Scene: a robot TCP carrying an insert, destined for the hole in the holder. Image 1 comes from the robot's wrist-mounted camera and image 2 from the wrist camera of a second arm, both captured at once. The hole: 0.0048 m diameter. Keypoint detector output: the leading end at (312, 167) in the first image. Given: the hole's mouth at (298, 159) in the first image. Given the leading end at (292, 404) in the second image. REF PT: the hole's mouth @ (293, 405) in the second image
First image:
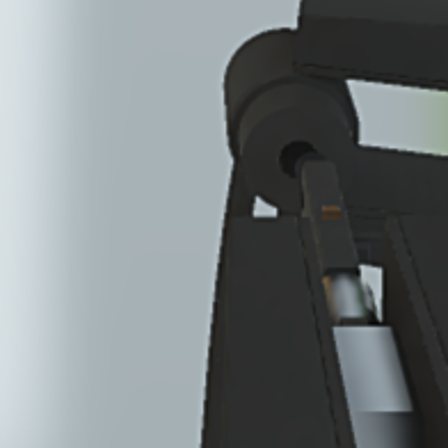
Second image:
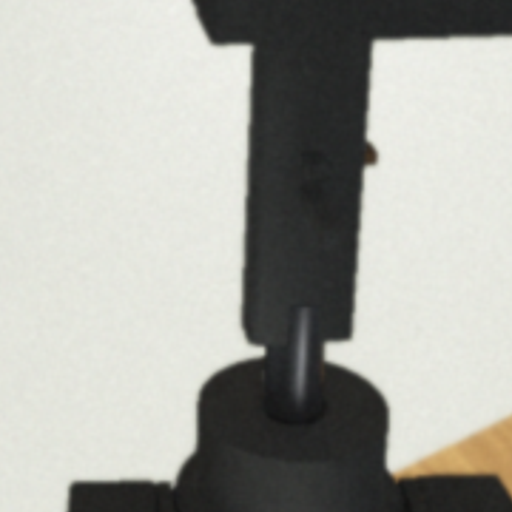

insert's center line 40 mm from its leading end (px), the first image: (357, 371)
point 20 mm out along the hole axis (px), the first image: (315, 244)
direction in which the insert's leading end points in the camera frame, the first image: [-0.01, -0.24, 0.97]
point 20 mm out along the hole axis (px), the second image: (307, 152)
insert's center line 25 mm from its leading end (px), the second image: (310, 75)
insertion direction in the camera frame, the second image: [-0.01, 0.93, 0.37]
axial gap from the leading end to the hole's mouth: 1.1 mm
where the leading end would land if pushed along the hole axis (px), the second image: (291, 417)
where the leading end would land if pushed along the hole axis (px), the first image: (311, 163)

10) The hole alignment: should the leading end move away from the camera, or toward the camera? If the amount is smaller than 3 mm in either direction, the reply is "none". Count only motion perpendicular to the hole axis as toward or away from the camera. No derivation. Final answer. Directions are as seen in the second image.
none

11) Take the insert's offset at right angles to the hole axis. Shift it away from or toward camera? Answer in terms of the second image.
Away

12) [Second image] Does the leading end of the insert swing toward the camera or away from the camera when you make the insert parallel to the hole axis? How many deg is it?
0 degrees

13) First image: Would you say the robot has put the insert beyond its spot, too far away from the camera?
Yes

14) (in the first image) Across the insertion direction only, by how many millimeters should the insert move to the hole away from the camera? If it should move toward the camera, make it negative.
-0.8 mm
